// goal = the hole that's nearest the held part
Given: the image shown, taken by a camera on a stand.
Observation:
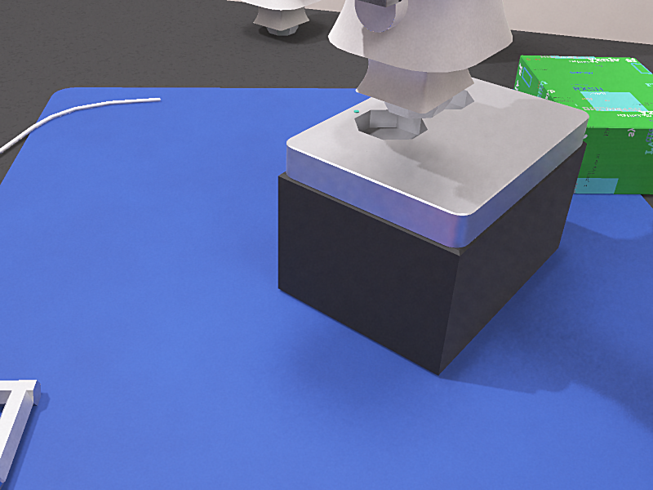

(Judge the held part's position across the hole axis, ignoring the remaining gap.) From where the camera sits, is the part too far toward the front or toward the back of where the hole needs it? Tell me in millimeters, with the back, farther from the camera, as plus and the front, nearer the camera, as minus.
-5 mm
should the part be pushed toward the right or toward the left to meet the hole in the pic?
toward the left
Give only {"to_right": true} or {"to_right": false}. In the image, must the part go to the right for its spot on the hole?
{"to_right": false}
